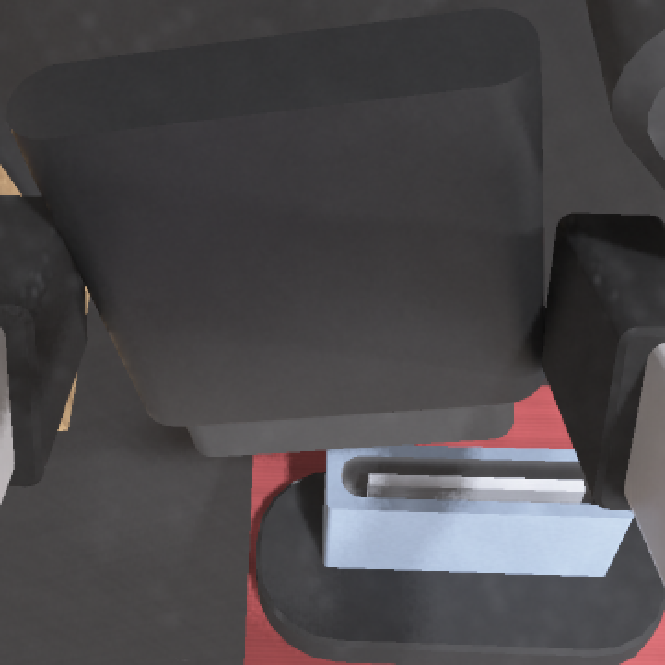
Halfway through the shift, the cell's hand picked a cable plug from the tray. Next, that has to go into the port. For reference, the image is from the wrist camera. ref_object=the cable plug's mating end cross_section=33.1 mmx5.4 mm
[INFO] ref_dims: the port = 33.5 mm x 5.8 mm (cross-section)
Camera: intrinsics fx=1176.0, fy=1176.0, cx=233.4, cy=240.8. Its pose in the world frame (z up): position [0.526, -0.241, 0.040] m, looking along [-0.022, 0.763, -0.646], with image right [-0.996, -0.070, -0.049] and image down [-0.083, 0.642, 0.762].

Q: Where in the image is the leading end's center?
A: [350, 426]
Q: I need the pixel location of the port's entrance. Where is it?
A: [477, 479]
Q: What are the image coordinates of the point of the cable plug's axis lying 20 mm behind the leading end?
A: [321, 311]
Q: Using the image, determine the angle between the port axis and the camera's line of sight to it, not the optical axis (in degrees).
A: 30 deg
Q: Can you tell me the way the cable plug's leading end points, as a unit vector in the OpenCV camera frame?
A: [0.20, 0.64, 0.74]
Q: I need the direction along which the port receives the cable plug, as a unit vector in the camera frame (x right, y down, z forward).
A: [0.03, 0.65, 0.76]
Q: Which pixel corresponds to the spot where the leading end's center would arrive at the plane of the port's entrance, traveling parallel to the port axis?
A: [340, 539]
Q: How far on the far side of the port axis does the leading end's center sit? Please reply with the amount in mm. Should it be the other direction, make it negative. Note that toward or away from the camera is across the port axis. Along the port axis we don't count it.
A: -11.9
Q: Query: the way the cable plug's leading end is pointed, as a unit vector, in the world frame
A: [-0.27, 0.96, 0.00]
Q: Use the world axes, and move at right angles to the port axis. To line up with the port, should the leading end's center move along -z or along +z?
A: -z
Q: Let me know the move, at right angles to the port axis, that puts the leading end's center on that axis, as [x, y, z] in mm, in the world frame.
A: [-16.9, -1.7, -8.6]
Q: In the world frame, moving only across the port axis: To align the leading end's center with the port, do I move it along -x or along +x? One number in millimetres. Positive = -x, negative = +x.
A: 16.9
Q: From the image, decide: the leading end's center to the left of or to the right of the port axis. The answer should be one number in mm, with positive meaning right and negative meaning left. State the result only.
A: -14.9
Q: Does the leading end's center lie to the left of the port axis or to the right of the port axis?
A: Left
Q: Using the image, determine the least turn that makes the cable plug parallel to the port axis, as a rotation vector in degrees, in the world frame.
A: [0, 0, -10]
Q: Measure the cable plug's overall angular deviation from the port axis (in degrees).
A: 10 deg
